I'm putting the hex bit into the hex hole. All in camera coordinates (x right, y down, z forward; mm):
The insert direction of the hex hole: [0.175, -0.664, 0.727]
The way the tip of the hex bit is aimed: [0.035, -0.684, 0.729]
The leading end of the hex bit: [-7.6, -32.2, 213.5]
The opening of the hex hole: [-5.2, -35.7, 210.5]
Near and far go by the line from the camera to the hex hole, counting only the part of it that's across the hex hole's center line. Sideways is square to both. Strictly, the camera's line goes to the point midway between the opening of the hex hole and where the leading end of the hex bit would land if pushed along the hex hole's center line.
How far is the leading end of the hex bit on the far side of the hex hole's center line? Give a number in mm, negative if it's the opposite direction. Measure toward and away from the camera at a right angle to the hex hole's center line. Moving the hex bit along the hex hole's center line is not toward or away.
5.1
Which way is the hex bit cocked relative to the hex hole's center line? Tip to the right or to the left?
left
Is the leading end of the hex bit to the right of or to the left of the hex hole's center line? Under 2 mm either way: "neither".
neither
